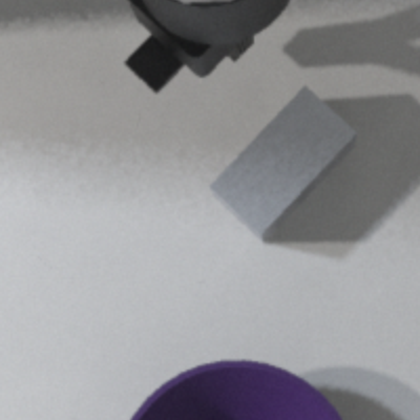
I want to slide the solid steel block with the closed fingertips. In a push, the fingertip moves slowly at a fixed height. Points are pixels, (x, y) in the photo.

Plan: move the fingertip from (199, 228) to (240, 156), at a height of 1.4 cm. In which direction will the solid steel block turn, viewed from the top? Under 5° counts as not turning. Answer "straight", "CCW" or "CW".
CW
